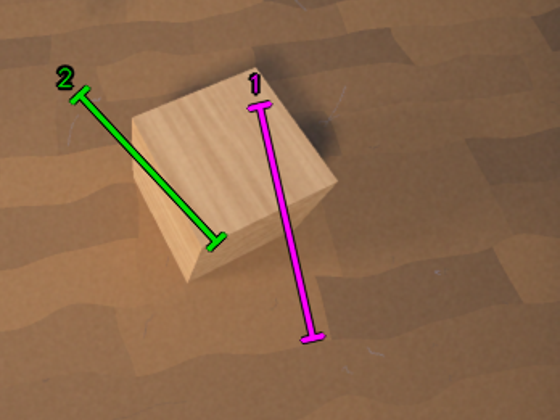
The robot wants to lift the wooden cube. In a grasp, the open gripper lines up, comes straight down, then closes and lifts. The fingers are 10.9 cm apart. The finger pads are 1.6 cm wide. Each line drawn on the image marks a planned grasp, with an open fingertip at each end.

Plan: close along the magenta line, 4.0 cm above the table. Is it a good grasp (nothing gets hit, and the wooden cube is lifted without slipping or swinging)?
No
